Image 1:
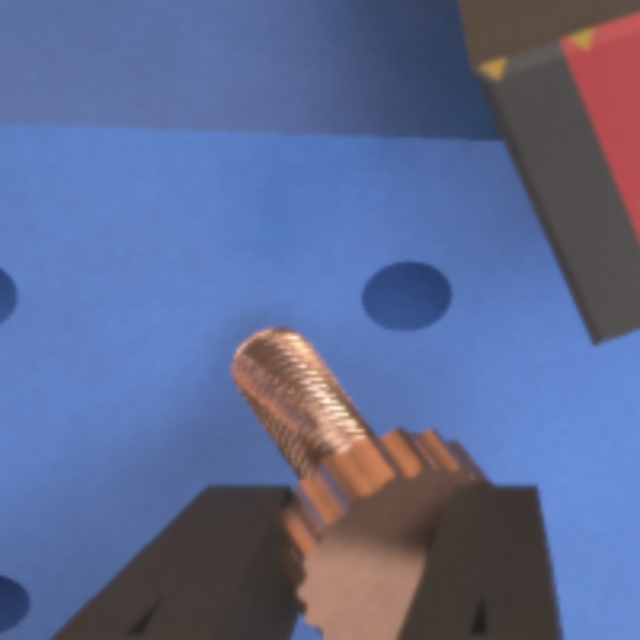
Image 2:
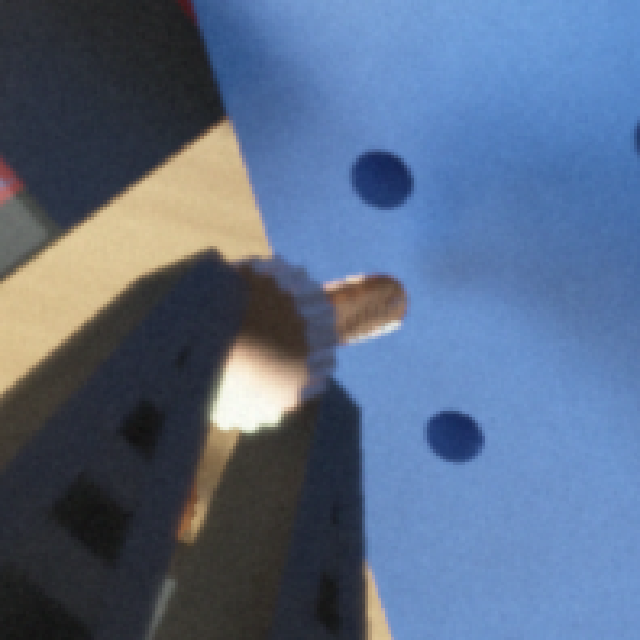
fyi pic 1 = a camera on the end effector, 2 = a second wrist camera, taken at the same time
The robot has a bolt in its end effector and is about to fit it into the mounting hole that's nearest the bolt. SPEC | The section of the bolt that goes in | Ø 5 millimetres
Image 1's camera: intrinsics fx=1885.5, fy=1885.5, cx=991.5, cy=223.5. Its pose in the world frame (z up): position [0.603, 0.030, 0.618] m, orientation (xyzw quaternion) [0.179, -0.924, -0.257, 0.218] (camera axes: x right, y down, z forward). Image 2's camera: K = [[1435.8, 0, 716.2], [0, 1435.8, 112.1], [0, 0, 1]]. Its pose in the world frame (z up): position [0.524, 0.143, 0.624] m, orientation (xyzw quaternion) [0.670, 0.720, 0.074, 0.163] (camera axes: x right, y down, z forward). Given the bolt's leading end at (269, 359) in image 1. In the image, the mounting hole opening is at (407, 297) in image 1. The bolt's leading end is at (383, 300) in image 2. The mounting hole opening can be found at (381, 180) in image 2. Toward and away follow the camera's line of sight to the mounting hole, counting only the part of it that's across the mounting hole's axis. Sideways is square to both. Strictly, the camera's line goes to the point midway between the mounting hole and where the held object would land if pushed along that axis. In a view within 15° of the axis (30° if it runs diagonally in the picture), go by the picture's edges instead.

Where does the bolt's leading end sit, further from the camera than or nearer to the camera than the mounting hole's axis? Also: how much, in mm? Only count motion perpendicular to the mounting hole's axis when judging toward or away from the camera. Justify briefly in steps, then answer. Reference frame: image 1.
Image 1: leading end at (269, 359), mounting hole at (407, 297)
Image 2: leading end at (383, 300), mounting hole at (381, 180)
Let g be the gap along the axis, d the offset away from image 1's camera, and s the offset to the right in image 1
s ≈ -8.5 mm
In image 1 it looks 2.8 mm out along the axis: 0.59 g + 0.81 d + 0.05 s = 2.8
In image 2 it looks 7.3 mm out along the axis: 0.5 g - 0.76 d - 0.42 s = 7.3
Solving: g = 6.4 mm, d = -0.7 mm
Answer: 0.7 mm nearer

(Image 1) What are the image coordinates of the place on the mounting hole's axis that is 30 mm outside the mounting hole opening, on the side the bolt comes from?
(447, 622)

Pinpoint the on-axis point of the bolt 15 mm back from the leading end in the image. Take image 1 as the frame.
(363, 495)

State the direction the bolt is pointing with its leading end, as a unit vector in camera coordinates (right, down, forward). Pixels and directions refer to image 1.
[-0.60, -0.46, 0.65]

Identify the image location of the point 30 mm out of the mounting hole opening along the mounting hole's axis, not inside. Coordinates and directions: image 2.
(224, 343)

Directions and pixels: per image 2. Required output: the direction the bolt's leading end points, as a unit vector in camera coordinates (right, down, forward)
[0.26, -0.02, 0.96]

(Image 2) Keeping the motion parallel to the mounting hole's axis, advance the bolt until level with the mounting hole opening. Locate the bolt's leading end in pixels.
(409, 268)

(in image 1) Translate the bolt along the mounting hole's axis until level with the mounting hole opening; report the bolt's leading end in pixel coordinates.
(268, 299)
